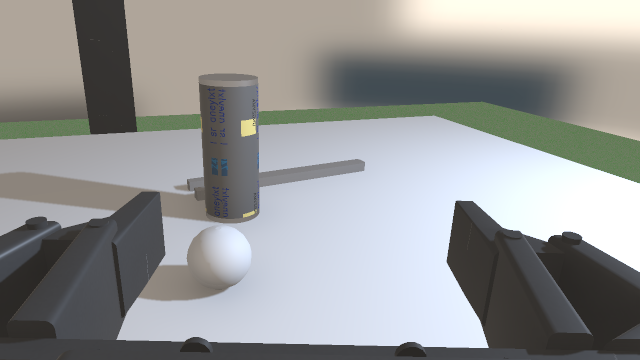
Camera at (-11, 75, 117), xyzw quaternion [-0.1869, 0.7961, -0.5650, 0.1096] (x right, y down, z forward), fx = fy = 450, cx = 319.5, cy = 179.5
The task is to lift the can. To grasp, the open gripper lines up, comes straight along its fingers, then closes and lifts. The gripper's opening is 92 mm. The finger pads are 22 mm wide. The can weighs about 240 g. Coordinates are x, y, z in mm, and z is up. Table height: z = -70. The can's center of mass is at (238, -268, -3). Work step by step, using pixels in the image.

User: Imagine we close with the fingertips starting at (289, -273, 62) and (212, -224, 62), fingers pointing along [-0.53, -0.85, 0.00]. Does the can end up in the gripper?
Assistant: Open fingertips: (187, 73) and (223, 87)
Their height above the table: 132 mm
Way in: clear.
The fingers overlap it by 4 mm from their tips.
They meet a corner or a slope.
That's too steep for friction to hold.
Answer: No.
